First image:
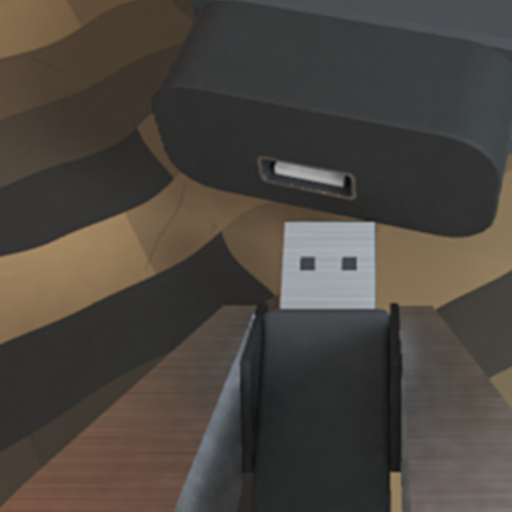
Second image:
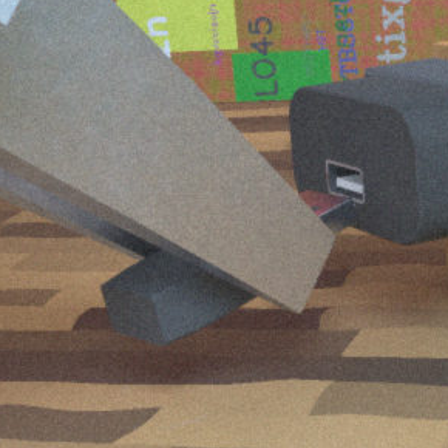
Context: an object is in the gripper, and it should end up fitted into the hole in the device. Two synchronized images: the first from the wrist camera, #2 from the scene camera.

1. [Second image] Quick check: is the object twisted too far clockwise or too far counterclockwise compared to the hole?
clockwise
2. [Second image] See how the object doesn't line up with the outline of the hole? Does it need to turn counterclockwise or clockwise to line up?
counterclockwise
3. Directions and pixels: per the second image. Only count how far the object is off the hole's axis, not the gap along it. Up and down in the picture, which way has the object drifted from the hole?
Down
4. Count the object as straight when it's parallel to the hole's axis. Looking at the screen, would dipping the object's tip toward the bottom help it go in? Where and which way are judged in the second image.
Yes
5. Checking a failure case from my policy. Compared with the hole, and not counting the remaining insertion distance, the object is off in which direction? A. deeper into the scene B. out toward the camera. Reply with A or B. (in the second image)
B
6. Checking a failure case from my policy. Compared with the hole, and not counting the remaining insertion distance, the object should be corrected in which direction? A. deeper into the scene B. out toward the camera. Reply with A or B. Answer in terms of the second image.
A
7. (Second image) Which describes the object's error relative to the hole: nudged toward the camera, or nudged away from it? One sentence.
It's nudged toward the camera.
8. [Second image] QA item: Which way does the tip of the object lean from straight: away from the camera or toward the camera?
The tip leans 11° away from the camera.
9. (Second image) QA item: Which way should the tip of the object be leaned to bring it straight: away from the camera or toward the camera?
The tip should be leaned 11° toward the camera.
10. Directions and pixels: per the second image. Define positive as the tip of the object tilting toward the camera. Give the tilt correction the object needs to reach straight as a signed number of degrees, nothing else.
11
